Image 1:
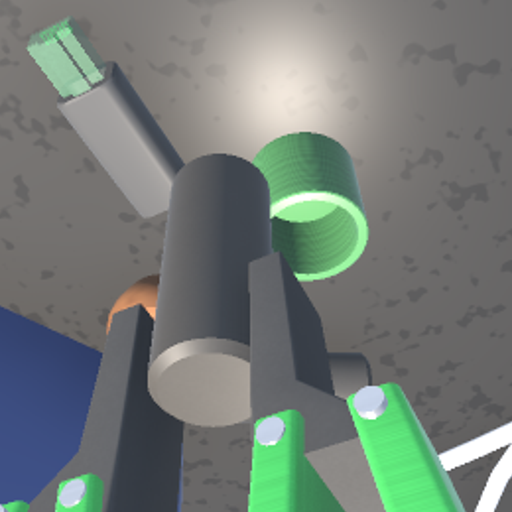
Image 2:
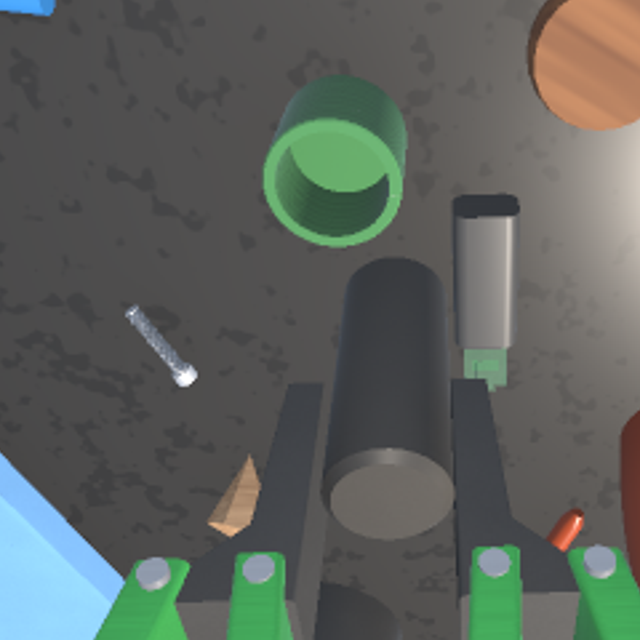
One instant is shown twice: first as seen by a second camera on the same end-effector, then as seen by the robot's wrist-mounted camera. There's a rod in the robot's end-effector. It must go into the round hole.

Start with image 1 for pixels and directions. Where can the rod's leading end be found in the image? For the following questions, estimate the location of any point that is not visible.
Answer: x=220, y=191
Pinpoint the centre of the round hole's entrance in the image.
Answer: x=310, y=238
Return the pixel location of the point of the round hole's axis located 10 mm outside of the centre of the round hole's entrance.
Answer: x=314, y=264
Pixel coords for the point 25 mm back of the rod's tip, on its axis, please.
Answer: x=217, y=258
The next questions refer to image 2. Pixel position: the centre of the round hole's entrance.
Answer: x=332, y=186
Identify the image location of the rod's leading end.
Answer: x=395, y=295
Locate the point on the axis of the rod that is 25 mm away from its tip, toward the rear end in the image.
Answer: x=392, y=365
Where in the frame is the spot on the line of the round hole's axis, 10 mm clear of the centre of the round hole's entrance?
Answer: x=326, y=208
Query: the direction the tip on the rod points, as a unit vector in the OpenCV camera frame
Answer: [-0.02, -0.63, 0.78]
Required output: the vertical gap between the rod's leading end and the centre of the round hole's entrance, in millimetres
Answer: 3
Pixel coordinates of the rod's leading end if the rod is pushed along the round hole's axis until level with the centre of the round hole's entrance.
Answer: x=396, y=288
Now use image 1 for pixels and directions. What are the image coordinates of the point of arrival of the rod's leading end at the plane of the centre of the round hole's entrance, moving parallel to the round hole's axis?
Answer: x=220, y=183
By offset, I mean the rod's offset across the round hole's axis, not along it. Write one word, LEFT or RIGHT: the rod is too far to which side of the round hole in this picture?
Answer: LEFT
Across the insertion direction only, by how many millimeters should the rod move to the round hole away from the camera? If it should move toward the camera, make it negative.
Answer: +20 mm
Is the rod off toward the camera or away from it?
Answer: toward
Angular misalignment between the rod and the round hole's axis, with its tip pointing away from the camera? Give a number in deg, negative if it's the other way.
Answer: 2
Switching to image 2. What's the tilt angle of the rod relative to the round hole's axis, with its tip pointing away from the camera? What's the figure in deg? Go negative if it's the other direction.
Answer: -2
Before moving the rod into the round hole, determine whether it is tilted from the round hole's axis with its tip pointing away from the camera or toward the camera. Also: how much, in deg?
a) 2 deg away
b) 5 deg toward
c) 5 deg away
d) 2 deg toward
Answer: d
